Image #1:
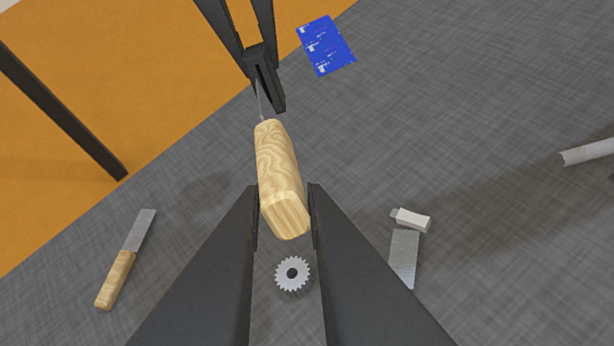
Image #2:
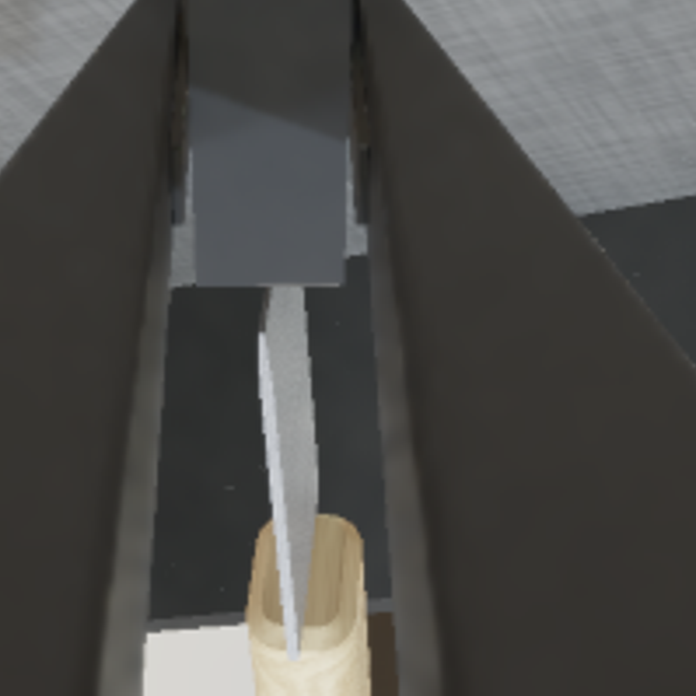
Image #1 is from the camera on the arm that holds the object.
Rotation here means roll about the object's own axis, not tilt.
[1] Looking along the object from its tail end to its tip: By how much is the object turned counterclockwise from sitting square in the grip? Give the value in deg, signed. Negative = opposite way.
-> +25
